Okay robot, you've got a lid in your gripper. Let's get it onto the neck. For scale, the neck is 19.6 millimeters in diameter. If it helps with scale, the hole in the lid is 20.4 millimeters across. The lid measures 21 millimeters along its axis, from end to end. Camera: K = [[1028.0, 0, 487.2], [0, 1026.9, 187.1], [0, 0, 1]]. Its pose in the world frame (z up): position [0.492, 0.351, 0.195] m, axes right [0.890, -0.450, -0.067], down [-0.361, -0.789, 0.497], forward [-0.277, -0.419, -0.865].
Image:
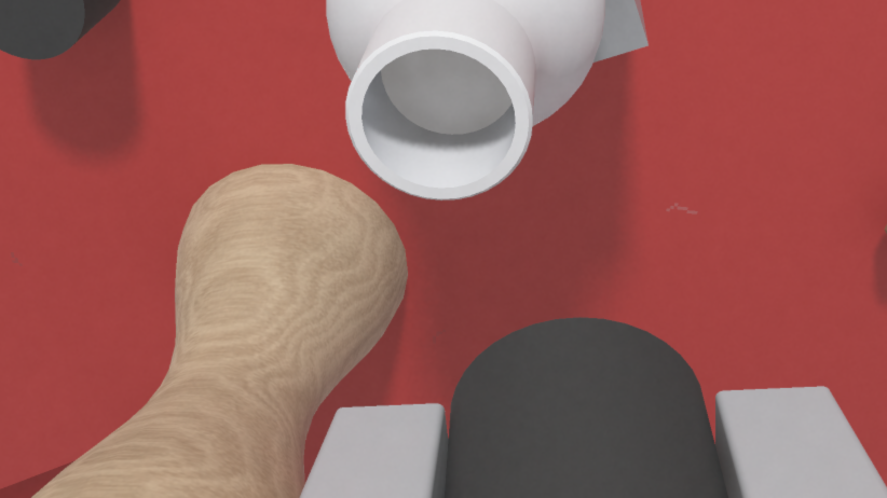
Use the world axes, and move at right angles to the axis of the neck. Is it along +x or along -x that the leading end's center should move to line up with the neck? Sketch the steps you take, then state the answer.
Move right ≈ -16.3 mm, along [0.86, -0.51, 0.00]
Move to the far side ≈ -17.5 mm, along [-0.51, -0.86, 0.00]
x: -16.3 × 0.86 + -17.5 × -0.51 = -5.1 mm
=> -x
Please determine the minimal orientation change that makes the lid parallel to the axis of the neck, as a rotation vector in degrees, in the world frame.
[-1, -3, 0]
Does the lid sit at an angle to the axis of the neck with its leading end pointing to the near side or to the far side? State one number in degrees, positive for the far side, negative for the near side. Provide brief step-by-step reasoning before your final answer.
If it were straight, the lid would be seen about 42° from end-on
It's seen about 42° from end-on
Its tail end leans 42 - 42 = 0°
=> 0
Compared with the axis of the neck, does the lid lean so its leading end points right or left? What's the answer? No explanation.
left
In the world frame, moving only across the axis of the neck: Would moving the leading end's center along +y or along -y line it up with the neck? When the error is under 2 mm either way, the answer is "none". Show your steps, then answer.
Move right ≈ -16.3 mm, along [0.86, -0.51, 0.00]
Move to the far side ≈ -17.5 mm, along [-0.51, -0.86, 0.00]
y: -16.3 × -0.51 + -17.5 × -0.86 = 23.4 mm
=> +y
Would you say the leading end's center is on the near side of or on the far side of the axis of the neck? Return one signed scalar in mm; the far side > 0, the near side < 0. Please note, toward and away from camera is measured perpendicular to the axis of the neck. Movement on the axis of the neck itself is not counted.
17.5
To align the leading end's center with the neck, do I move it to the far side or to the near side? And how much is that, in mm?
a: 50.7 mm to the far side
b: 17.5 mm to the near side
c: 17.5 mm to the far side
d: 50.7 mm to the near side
b
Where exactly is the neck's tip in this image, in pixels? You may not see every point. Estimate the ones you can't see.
[438, 121]
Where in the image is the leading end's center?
[576, 417]
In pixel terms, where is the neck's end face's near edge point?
[442, 32]
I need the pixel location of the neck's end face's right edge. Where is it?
[532, 129]
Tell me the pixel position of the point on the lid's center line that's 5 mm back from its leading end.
[580, 456]
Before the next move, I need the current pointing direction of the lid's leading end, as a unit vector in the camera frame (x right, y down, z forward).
[0.02, -0.49, 0.87]
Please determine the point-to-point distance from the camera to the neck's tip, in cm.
10.7 cm
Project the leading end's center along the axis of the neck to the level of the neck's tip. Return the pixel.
[575, 274]
